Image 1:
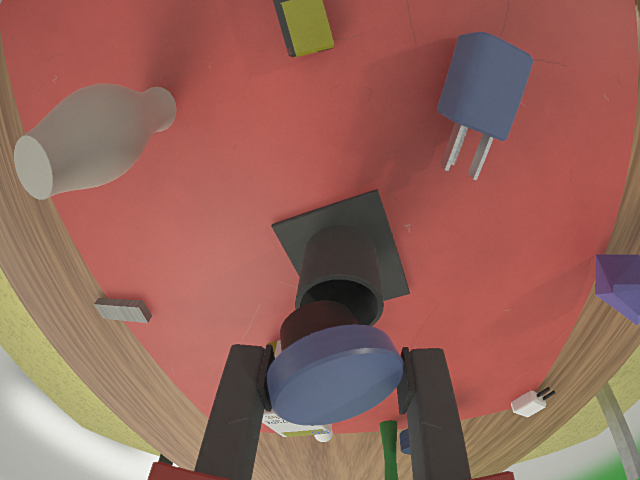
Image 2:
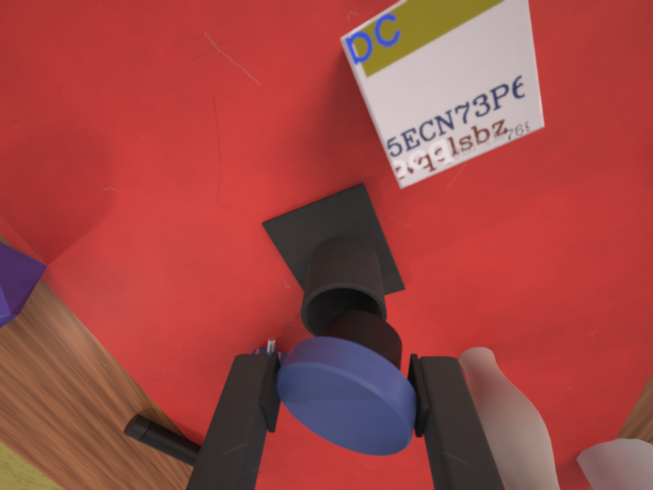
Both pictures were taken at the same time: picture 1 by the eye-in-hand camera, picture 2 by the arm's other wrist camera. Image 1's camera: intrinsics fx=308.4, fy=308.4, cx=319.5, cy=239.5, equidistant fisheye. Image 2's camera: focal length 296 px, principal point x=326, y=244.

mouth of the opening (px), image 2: x=343, y=317
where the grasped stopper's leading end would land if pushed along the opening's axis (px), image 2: x=363, y=317
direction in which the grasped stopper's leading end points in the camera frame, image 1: [-0.26, -0.50, 0.82]
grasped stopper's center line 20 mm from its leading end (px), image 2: x=348, y=384
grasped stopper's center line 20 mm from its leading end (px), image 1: x=332, y=370
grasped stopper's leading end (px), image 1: x=317, y=328
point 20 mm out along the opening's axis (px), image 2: x=342, y=358
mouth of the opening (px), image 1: x=339, y=309

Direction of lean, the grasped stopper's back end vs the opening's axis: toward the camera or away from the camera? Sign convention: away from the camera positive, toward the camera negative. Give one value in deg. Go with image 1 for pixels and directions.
-1.9

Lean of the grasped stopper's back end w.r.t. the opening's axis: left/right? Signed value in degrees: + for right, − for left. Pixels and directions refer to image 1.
+18.8

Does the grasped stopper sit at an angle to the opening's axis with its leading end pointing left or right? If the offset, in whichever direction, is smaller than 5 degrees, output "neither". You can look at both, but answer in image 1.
left
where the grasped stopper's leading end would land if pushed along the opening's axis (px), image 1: x=318, y=308
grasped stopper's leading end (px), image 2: x=364, y=338

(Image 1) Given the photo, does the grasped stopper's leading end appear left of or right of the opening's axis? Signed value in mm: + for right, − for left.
-8
